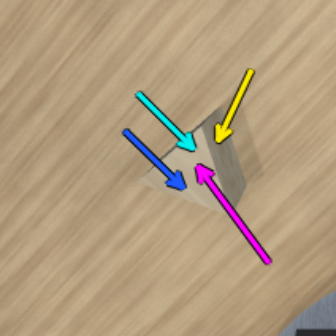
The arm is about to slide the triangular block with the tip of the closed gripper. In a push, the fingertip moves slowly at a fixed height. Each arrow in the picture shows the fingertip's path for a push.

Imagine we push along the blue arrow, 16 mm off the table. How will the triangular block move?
It slides, and turns counterclockwise by about 50° (seen from above).
